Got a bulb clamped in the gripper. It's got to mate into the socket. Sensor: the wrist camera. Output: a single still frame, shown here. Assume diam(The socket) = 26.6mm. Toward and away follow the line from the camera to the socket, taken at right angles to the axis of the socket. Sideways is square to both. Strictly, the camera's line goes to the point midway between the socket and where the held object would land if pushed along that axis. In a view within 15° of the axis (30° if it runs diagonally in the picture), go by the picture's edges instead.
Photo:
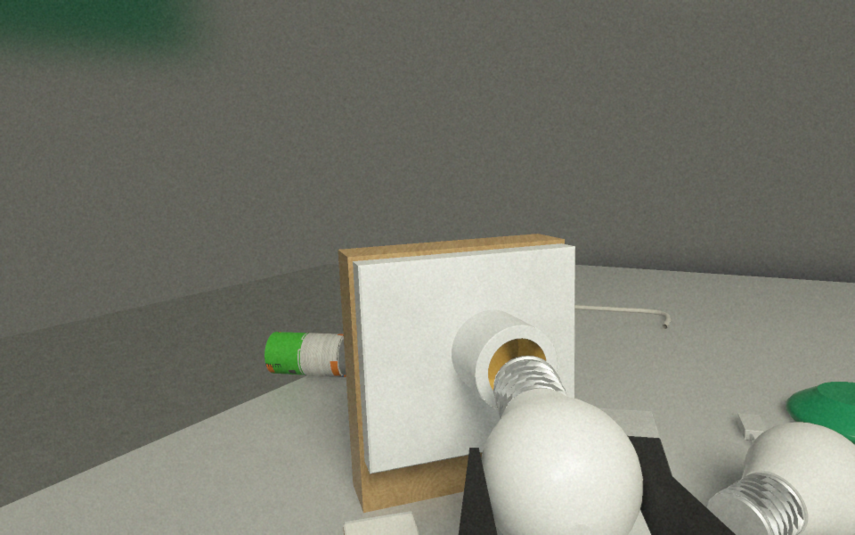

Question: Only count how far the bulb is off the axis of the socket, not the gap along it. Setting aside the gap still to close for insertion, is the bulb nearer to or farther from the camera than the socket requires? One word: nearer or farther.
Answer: nearer

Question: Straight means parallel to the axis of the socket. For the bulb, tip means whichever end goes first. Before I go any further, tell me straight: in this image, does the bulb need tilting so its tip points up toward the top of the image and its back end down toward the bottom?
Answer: No

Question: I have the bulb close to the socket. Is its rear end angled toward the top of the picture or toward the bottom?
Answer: Bottom

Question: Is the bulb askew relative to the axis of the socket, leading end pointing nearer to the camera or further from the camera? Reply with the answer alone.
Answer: Further

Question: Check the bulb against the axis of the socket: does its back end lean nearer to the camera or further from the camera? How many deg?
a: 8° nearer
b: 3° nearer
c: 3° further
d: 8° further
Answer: a

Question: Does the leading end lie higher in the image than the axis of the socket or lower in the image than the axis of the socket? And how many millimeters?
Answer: Lower, 2.9 mm

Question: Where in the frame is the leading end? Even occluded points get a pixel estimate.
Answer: (525, 384)

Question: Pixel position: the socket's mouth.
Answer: (517, 369)

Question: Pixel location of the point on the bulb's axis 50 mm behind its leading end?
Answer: (554, 465)

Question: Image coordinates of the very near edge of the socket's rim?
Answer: (494, 352)

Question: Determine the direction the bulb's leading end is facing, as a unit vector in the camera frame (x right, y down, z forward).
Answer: [-0.01, -0.30, 0.95]

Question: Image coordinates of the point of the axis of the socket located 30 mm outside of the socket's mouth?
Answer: (555, 396)

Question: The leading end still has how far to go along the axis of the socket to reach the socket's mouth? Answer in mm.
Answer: 12.9 mm

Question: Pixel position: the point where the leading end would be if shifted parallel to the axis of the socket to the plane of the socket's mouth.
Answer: (511, 373)

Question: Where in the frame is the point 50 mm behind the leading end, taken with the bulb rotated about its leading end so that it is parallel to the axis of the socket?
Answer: (601, 440)
